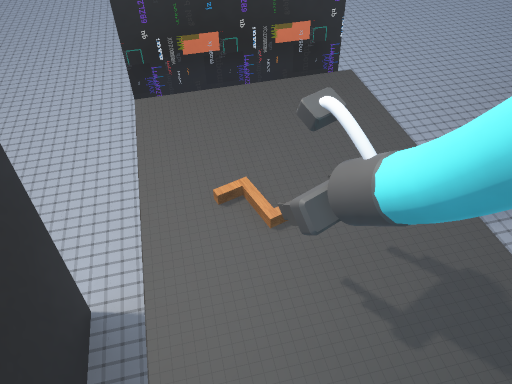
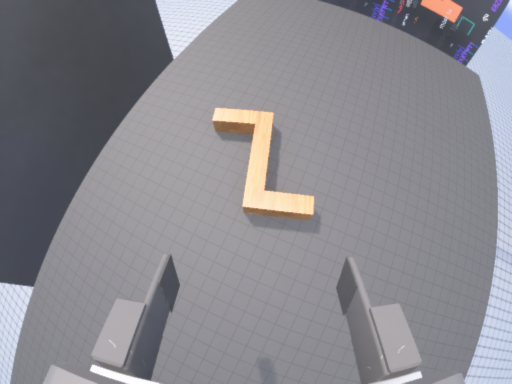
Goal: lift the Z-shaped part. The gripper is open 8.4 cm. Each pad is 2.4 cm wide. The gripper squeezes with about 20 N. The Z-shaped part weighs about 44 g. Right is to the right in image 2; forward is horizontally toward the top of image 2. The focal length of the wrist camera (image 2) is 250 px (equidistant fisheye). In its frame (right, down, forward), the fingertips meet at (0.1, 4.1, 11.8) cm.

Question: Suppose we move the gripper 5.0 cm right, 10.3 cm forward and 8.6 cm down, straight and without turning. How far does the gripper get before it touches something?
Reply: About 12.9 cm

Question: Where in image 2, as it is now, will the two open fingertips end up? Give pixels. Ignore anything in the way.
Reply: (266, 165) and (351, 167)

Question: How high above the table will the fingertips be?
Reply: 2.1 cm
